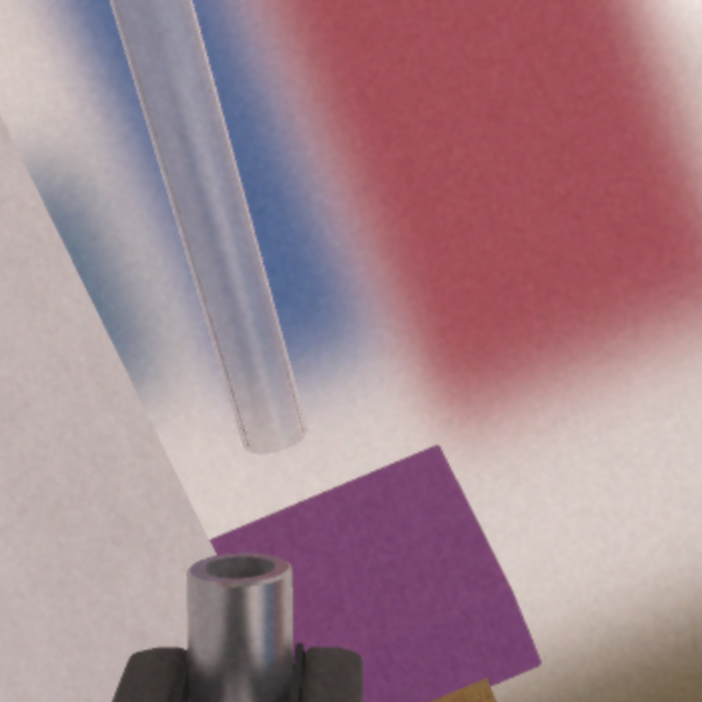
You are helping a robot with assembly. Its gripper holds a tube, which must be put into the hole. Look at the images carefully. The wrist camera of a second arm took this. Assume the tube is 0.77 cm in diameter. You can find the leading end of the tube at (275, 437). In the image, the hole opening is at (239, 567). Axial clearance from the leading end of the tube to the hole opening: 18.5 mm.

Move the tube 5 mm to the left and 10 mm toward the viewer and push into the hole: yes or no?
No. That move goes the wrong way. Tilt the tube's tail end 14 degrees to the right and 16 degrees away from the viewer, pivoting on its tip. Shift the tube 5 mm to the left and 10 mm away from the viewer. Then push it straight in.
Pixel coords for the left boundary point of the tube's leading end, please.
(243, 444)
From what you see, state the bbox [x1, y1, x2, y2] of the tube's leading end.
[243, 420, 307, 454]
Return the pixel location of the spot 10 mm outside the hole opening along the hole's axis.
(238, 489)
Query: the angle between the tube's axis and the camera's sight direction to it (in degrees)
64 degrees
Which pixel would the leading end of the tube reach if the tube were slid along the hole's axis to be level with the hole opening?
(277, 591)
